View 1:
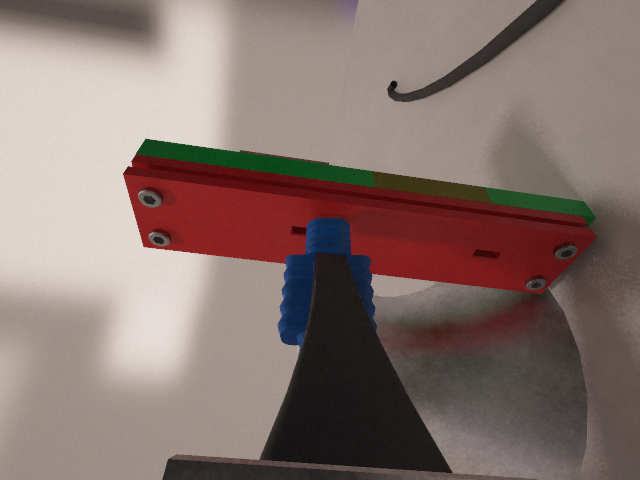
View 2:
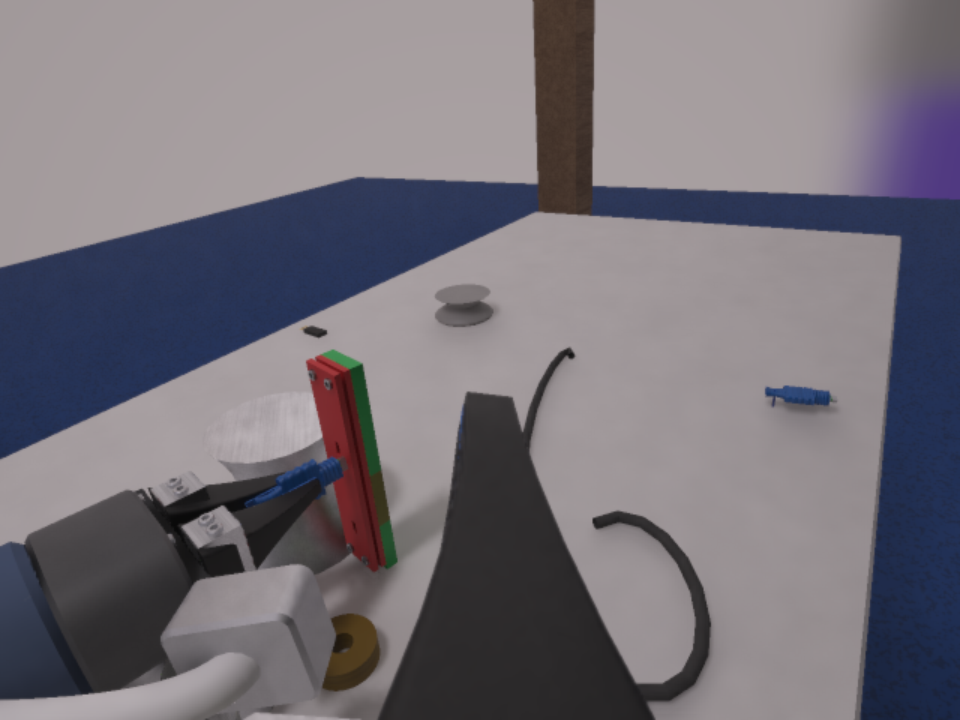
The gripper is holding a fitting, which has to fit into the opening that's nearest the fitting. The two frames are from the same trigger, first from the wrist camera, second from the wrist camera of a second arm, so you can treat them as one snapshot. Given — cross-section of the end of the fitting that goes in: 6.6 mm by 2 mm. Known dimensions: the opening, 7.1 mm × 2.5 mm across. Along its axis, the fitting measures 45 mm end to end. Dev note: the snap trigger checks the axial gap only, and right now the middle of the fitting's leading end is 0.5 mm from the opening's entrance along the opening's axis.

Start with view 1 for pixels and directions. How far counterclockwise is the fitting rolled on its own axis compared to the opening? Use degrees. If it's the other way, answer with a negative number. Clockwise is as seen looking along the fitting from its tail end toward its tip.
9
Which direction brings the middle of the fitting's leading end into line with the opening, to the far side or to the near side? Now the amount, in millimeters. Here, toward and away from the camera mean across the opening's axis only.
Far side, 5.6 mm
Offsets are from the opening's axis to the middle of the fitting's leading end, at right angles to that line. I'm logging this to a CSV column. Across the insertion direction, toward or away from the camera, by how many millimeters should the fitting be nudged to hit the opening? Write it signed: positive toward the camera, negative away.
-5.6
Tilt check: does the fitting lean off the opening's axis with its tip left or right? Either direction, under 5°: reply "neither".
neither
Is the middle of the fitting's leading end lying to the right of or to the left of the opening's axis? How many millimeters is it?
Right, 5.5 mm
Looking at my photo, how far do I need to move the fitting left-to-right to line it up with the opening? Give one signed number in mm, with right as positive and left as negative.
-5.5 mm
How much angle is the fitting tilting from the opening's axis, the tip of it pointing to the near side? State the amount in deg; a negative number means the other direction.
0
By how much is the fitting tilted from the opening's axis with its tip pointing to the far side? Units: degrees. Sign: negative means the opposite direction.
0
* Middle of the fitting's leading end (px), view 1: (328, 218)
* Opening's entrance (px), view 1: (306, 232)
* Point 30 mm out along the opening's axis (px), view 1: (298, 335)
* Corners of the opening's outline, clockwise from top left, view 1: (293, 227), (320, 230), (318, 237), (292, 233)
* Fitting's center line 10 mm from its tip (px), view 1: (328, 247)
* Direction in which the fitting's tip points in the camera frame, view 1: [0.03, -0.72, 0.70]
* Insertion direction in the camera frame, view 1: [0.03, -0.72, 0.70]
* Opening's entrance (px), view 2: (337, 448)
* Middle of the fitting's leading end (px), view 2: (345, 462)
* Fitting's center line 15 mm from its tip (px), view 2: (318, 477)
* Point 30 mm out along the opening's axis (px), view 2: (281, 478)
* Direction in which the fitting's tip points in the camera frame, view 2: [0.71, -0.35, 0.61]
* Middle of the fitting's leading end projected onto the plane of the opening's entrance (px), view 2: (346, 461)
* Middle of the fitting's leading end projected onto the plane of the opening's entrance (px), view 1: (328, 217)
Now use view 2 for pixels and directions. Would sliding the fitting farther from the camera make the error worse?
No
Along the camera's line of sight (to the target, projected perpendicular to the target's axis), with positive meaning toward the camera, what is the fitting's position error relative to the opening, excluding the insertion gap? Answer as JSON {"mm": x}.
{"mm": 2.1}
